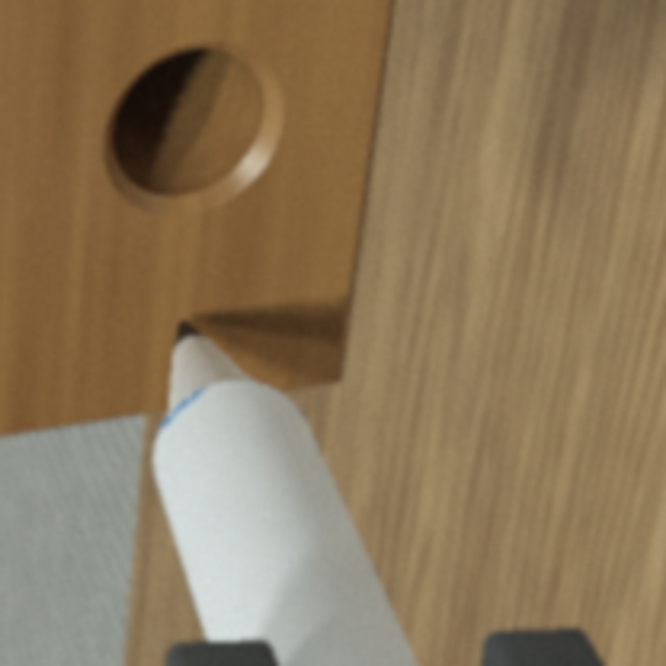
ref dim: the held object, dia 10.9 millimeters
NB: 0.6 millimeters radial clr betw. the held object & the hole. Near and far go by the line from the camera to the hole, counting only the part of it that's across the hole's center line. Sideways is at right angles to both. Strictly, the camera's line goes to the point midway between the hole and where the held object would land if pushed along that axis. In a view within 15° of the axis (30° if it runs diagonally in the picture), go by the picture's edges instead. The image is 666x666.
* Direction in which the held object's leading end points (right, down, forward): [-0.11, -0.46, 0.88]
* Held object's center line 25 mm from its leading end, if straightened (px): (317, 516)
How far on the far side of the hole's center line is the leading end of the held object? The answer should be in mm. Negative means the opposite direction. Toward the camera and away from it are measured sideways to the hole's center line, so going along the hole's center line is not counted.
12
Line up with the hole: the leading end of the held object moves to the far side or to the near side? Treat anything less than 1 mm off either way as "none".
Near side
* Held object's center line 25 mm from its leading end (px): (231, 451)
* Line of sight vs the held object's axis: 21.1°
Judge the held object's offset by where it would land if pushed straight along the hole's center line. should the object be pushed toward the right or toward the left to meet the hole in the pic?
toward the right
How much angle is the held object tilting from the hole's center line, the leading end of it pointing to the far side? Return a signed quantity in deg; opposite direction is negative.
19.7
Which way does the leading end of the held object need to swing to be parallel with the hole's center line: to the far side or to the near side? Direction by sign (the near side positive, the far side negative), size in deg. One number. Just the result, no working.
19.7
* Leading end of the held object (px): (183, 327)
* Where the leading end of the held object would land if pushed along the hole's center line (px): (172, 311)
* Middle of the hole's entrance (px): (194, 130)
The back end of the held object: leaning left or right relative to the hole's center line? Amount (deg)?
4.4° left
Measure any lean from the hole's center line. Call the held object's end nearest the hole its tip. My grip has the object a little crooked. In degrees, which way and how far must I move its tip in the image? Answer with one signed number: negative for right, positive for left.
4.4°
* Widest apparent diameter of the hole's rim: 166 px
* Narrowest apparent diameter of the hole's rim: 132 px
